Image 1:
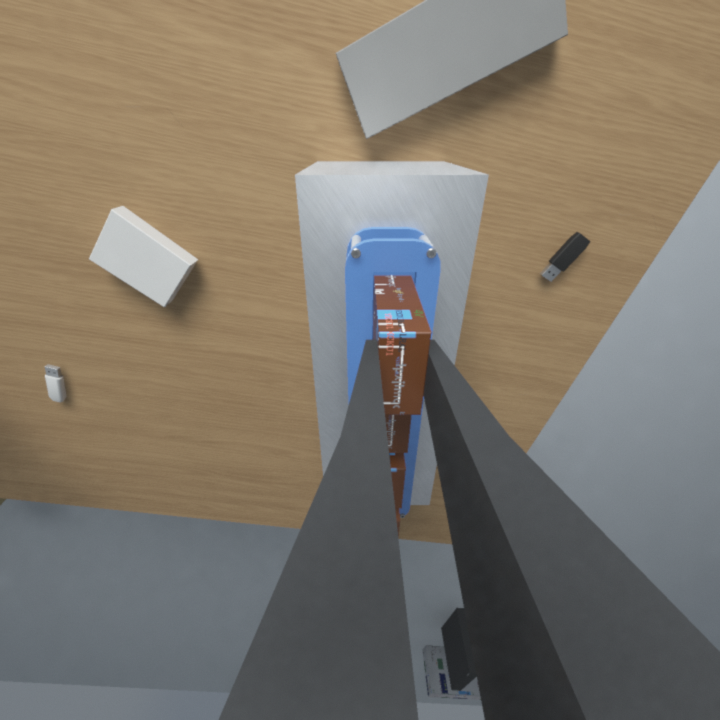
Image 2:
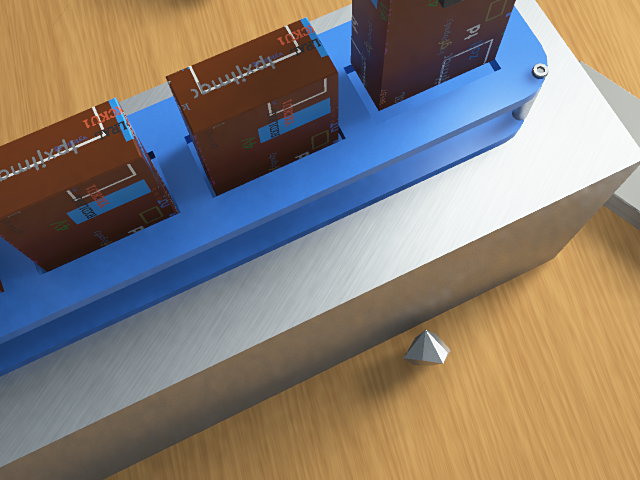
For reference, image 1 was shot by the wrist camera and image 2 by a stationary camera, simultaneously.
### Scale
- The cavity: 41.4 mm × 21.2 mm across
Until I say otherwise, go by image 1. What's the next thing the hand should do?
It's lined up and straight, so guide it straight in.
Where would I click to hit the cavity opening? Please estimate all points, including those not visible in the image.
(392, 310)
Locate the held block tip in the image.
(390, 310)
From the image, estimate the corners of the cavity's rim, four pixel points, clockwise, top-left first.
(373, 272), (416, 272), (410, 345), (371, 345)
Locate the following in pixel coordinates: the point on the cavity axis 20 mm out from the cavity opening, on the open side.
(396, 329)
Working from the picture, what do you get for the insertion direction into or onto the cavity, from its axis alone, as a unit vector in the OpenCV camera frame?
[0.00, -0.54, 0.84]
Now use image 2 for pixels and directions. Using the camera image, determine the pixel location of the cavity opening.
(422, 68)
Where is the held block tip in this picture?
(422, 62)
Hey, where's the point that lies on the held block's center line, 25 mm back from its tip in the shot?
(432, 8)
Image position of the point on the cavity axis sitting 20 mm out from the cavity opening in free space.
(430, 27)
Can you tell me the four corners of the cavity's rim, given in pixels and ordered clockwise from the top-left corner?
(343, 67), (465, 14), (501, 68), (376, 124)
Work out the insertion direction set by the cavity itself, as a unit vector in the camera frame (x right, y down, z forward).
[0.02, 0.33, 0.94]
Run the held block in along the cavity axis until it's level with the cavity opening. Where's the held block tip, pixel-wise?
(421, 64)
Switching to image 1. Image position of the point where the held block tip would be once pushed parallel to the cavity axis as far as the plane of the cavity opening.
(390, 309)
